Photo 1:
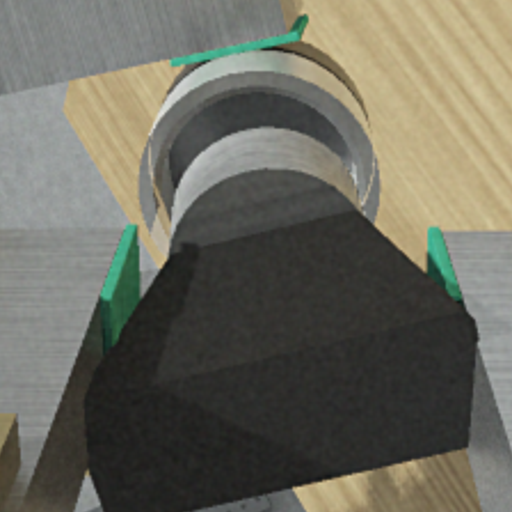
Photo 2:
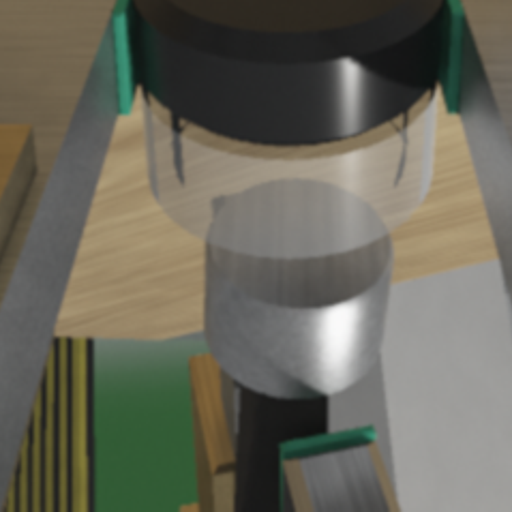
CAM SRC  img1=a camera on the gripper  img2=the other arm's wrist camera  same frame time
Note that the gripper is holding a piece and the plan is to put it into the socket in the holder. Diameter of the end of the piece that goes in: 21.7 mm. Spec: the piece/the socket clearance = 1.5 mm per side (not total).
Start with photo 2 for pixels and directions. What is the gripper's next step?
Tilt the piece's rear end 3 degrees right and 3 degrees towards the camera, pivoting on its tip. Move the piece 1 mm left and 2 mm towards the camera. Then guide it straight in.
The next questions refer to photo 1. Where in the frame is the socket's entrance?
[259, 190]
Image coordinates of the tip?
[267, 214]
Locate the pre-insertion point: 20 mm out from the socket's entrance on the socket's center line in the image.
[254, 250]
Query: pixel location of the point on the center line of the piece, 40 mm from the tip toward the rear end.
[283, 398]
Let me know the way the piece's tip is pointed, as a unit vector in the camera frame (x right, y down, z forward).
[-0.05, -0.41, 0.91]
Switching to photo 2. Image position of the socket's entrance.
[289, 159]
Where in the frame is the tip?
[300, 239]
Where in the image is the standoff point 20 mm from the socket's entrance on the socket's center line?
[290, 297]
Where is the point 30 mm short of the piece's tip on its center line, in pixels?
[287, 411]
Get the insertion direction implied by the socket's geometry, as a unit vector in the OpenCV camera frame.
[-0.01, -0.88, -0.47]
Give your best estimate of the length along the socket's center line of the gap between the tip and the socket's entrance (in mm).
13 mm
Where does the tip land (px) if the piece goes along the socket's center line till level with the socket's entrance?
[299, 150]
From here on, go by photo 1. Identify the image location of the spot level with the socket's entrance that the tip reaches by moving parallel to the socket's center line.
[269, 179]
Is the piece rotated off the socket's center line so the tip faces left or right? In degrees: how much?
left, 3 degrees
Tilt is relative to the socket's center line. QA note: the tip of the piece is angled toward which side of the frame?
Left
